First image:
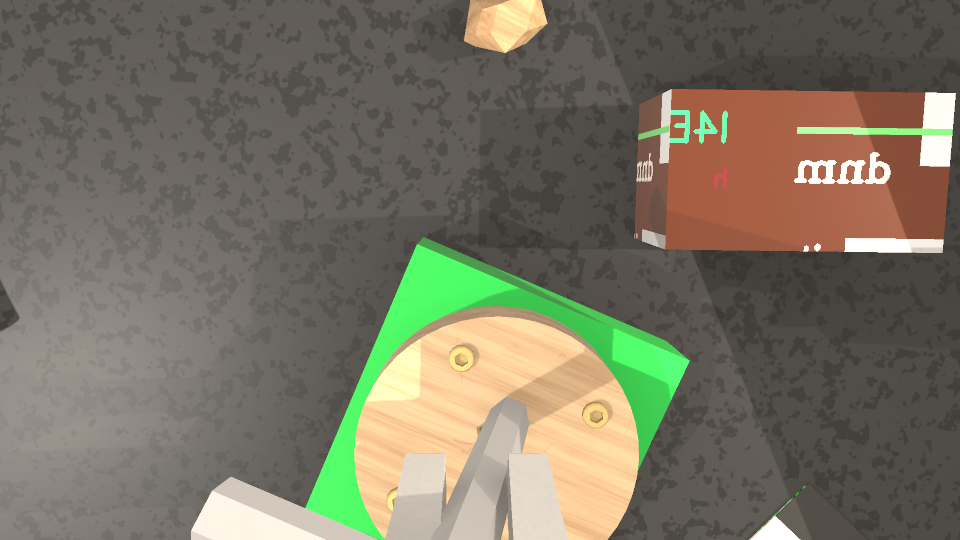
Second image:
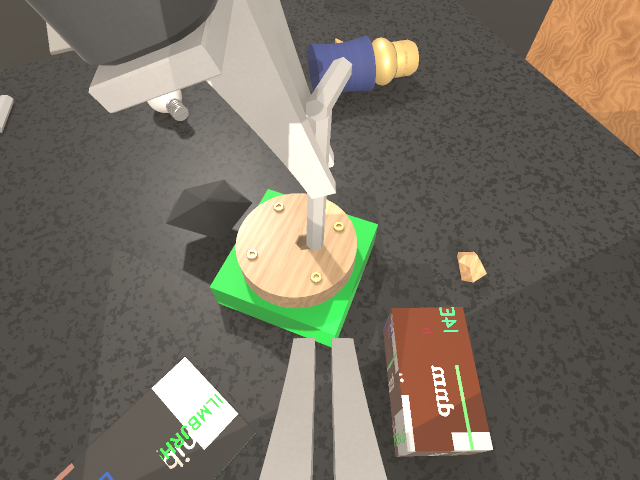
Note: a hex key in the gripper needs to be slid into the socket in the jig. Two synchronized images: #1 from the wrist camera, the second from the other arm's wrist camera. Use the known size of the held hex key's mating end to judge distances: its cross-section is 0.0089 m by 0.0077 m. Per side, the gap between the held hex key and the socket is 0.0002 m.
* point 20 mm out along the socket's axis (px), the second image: (303, 220)
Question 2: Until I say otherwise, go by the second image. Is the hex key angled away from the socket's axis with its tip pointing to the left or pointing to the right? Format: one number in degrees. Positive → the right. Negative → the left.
-3
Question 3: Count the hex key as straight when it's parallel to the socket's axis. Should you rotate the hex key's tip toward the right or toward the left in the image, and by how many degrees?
Toward the right, 3°
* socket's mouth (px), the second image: (305, 241)
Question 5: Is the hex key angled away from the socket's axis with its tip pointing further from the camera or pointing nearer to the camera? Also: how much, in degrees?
nearer, 8°
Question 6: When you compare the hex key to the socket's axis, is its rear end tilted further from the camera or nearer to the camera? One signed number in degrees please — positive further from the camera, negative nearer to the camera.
8
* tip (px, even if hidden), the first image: (510, 415)
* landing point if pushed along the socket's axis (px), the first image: (509, 414)
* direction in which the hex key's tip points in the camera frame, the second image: [-0.04, 0.64, 0.77]
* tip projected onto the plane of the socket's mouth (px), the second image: (315, 245)
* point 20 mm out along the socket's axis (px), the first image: (502, 472)
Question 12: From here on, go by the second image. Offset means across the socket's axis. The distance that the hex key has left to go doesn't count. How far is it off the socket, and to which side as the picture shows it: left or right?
4.9 mm to the right
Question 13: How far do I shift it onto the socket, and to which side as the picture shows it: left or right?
4.9 mm to the left
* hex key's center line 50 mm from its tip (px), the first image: (479, 504)
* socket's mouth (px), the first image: (499, 436)
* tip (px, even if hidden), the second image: (315, 244)
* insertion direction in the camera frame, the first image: [0.00, -0.11, 0.99]
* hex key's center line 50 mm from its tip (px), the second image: (317, 170)
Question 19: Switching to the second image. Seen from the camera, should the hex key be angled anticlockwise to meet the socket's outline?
No
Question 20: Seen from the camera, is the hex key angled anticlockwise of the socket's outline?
Yes
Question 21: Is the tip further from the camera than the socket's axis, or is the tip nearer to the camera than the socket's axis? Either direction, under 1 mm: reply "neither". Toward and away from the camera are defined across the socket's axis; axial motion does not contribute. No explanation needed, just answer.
nearer
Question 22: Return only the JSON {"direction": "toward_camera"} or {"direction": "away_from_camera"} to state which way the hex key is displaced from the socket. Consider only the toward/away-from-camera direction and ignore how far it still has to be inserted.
{"direction": "toward_camera"}
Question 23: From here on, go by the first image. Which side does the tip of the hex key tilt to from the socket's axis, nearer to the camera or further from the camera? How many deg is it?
further, 3°
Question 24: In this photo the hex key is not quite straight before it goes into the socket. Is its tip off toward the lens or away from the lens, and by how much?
Away from the lens, 3°
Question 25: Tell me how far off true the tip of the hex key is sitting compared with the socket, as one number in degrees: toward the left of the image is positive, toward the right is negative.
-8°
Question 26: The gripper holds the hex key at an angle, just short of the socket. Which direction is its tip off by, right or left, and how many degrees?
Right, 8 degrees
